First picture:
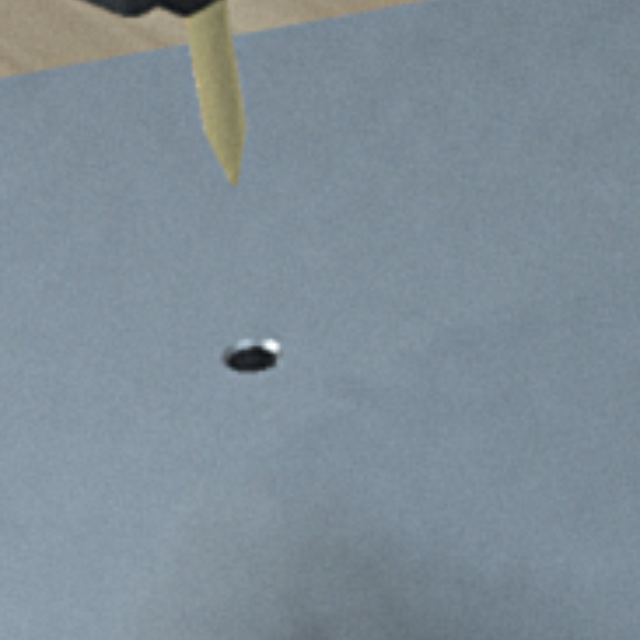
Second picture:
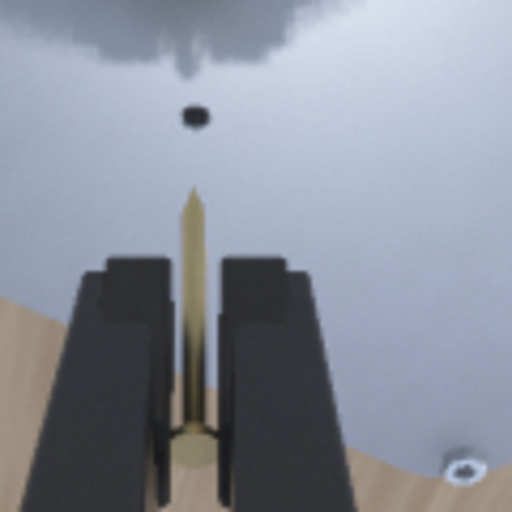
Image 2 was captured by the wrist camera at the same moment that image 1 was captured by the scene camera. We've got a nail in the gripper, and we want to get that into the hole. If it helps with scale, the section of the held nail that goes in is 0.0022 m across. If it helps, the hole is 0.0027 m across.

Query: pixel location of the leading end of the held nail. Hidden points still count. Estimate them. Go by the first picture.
(234, 184)

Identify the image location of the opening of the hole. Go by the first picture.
(252, 355)

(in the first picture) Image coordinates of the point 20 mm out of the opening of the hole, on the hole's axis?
(215, 25)

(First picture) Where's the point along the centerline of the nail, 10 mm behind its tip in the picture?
(206, 14)

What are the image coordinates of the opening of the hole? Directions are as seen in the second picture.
(195, 118)

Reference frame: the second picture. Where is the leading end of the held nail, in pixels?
(193, 188)

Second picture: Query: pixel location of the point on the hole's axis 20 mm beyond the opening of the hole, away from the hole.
(192, 258)

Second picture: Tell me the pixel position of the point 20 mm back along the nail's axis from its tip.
(194, 351)

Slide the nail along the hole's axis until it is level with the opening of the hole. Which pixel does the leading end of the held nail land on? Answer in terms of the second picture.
(195, 117)

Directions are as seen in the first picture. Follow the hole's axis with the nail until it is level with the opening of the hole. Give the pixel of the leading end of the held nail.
(254, 356)

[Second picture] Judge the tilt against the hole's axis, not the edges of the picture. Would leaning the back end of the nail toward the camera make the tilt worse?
No

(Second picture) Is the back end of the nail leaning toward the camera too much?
No

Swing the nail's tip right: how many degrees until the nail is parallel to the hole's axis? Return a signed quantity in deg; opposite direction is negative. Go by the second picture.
+1

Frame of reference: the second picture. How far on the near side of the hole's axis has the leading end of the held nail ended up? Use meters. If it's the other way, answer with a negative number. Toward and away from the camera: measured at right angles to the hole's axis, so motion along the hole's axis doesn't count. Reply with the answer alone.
+0.0001

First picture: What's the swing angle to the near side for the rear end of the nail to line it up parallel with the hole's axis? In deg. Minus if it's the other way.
+1

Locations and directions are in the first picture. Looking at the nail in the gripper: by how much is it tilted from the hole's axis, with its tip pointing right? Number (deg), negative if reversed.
+2

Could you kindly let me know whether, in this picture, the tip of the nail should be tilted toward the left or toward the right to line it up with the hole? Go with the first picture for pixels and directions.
The tip should be tilted toward the left.
